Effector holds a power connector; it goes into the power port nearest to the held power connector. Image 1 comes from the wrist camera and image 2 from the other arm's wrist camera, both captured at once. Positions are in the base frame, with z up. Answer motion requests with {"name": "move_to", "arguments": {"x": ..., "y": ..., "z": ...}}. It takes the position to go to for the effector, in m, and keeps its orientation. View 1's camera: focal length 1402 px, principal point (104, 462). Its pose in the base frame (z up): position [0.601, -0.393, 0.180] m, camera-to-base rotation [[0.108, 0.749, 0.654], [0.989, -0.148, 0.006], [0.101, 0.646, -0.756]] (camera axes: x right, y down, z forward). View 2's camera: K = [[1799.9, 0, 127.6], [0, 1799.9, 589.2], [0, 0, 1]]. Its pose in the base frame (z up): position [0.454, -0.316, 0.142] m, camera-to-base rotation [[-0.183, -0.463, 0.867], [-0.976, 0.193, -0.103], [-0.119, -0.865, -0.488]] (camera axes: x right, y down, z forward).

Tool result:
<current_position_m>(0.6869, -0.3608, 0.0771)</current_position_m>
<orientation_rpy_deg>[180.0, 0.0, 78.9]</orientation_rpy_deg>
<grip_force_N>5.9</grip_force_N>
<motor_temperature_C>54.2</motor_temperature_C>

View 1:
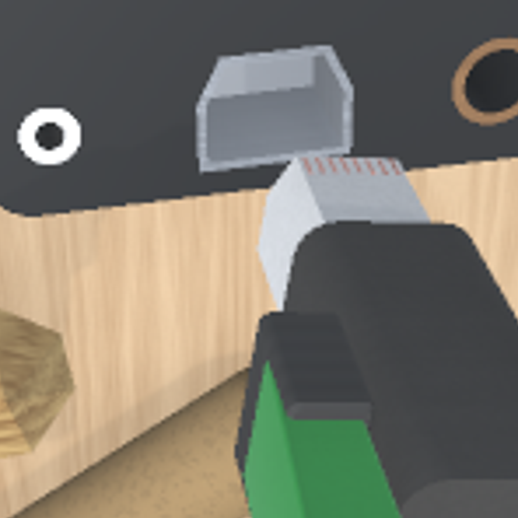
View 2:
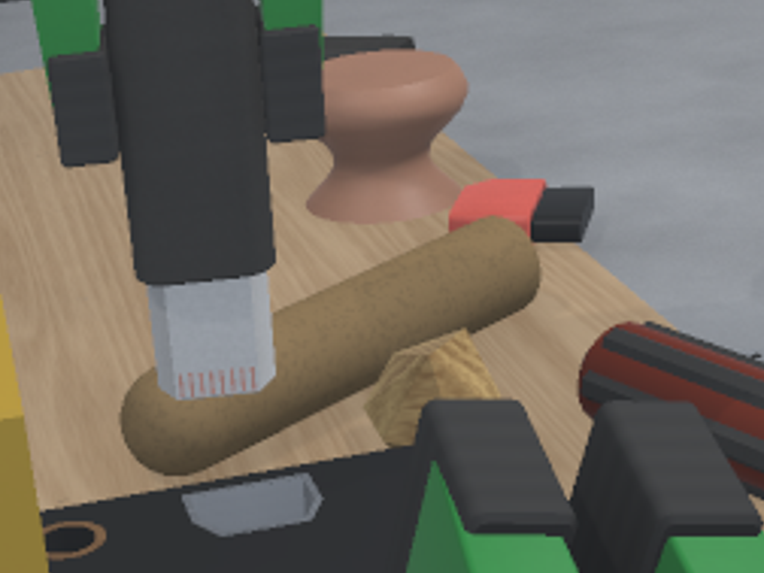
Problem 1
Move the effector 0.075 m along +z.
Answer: {"name": "move_to", "arguments": {"x": 0.6869, "y": -0.3608, "z": 0.1521}}
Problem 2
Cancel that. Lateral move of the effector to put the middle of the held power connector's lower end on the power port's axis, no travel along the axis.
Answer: {"name": "move_to", "arguments": {"x": 0.6841, "y": -0.3640, "z": 0.0771}}
